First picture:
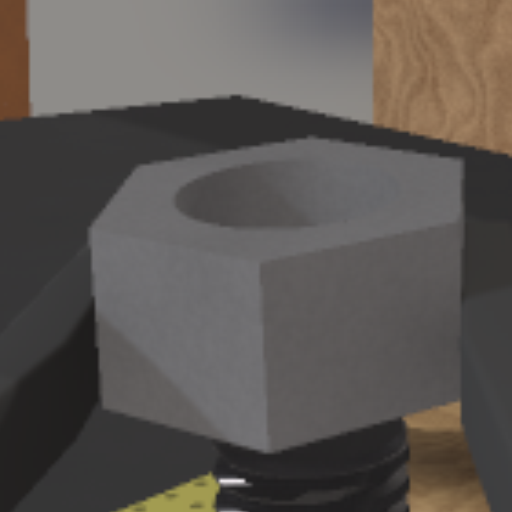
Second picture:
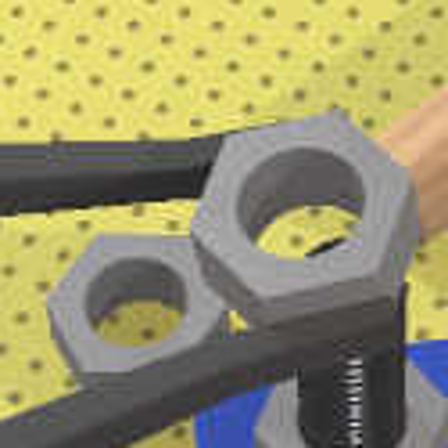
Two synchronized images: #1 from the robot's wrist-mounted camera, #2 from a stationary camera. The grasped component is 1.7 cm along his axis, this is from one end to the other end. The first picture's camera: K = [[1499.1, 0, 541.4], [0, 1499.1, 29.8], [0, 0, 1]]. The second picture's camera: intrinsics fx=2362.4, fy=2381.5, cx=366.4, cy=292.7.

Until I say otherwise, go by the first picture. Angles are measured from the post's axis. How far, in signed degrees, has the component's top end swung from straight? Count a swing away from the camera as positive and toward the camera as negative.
-6°
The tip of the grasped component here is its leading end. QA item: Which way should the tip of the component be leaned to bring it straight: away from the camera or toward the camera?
The tip should be leaned 6° toward the camera.
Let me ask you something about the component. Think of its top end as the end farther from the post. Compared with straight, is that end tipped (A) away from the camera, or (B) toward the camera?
B
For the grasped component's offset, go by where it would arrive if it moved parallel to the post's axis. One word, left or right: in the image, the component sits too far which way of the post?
left
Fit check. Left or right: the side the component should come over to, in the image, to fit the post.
Right
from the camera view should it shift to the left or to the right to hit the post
to the right
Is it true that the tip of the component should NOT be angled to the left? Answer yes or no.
no
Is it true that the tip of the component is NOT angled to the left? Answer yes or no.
yes
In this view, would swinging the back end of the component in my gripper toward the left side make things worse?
Yes
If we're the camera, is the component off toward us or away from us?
toward us
